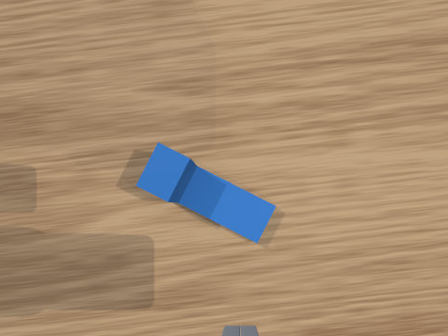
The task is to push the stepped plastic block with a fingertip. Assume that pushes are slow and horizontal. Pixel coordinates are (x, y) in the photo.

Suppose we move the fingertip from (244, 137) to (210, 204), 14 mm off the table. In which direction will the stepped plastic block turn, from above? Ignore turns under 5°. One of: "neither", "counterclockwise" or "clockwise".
clockwise
